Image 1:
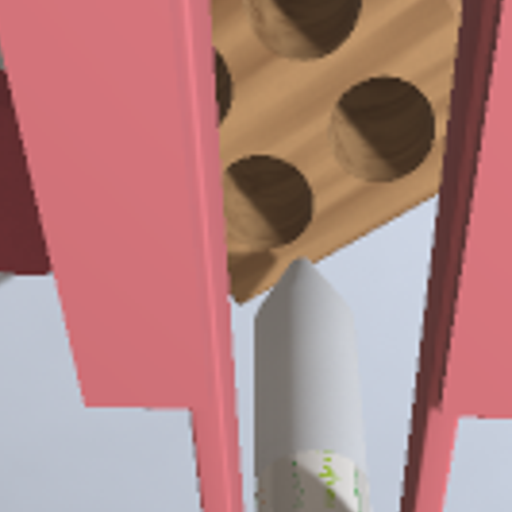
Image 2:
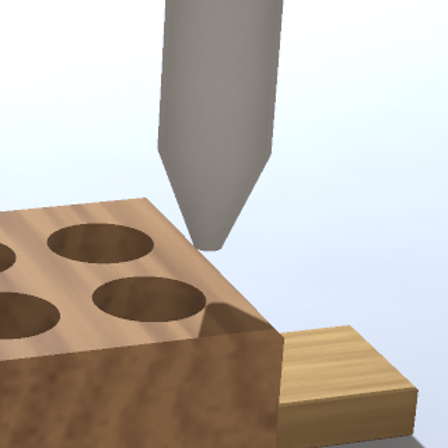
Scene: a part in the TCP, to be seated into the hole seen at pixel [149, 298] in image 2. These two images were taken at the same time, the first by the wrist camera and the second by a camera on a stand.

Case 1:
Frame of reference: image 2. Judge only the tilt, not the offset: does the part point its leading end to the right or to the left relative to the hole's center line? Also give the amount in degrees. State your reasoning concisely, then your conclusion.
Leading end at (207, 246)
30 mm back along its center line: (218, 87)
If it were straight, that would be at (217, 89)
The difference has a component of 1.1 px to the right
At about 5.67 px/mm, that's 1.1 / 5.67 = 0.2 mm
Its tail end leans asin(0.2 / 30) = 0° that way
=> 0 degrees

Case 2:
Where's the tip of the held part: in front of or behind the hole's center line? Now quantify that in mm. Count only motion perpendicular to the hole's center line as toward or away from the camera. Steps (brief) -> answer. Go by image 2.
Image 2: leading end at (207, 246), hole at (149, 298)
Image 1: leading end at (301, 268), hole at (263, 204)
Let g be the gap along the axis, d the offset away from image 2's camera, and s the offset to the right in image 2
s ≈ 10.2 mm
In image 2 it looks 10.0 mm out along the axis: 0.92 g + 0.4 d - 0.01 s = 10.0
In image 1 it looks 8.5 mm across the axis (right is positive): 0.96 d + 0.27 s = 8.5
Solving: g = 8.4 mm, d = 6.0 mm
=> Behind, 6.0 mm

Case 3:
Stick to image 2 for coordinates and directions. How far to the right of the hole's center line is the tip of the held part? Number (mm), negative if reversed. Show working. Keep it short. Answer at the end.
Leading end at (207, 246), hole at (149, 298)
Gap along the axis ≈ 8.4 mm
Pushed straight in, it lands at (205, 288)
Its miss has a component of 55.5 px to the right
Scale that way ≈ 5.43 px/mm
Offset = 55.5 / 5.43 = 10.2 mm
=> 10.2
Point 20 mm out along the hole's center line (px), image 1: (260, 267)
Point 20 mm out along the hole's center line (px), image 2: (153, 196)
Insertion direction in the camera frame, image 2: [0.00, 0.89, 0.46]
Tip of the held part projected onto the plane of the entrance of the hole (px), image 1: (301, 242)

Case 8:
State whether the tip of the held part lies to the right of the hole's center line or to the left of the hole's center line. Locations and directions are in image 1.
Right

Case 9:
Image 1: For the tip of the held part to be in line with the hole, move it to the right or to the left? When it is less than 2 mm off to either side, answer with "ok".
Left
